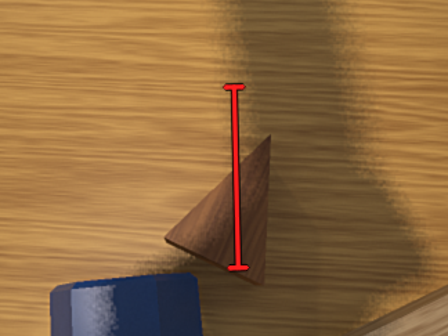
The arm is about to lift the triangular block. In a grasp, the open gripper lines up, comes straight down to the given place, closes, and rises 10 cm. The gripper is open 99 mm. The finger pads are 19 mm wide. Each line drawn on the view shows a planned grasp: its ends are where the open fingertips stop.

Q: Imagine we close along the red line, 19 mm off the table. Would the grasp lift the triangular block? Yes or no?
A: No
